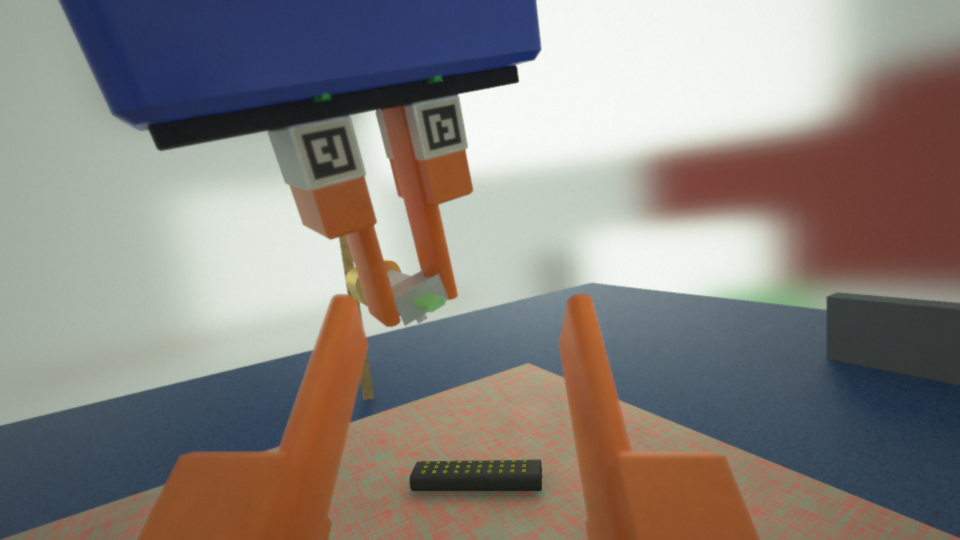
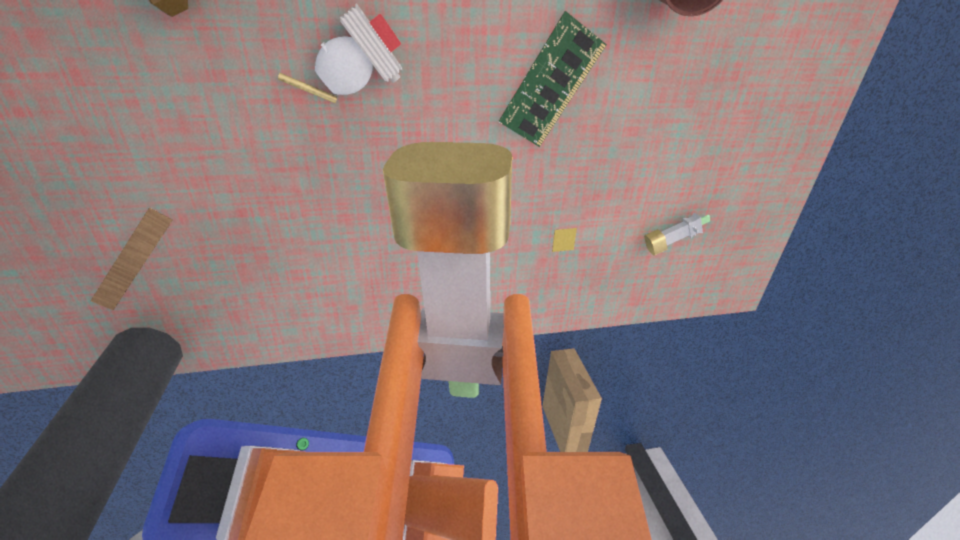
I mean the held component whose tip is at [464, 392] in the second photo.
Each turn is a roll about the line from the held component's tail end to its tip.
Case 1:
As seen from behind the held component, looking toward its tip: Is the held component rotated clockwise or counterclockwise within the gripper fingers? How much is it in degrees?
7° clockwise
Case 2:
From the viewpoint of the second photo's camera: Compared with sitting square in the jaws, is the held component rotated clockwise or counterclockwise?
Clockwise
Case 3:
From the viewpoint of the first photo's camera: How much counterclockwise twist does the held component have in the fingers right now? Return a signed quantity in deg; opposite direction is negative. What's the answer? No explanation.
7
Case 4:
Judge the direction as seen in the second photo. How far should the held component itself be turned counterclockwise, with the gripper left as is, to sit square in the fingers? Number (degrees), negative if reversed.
7
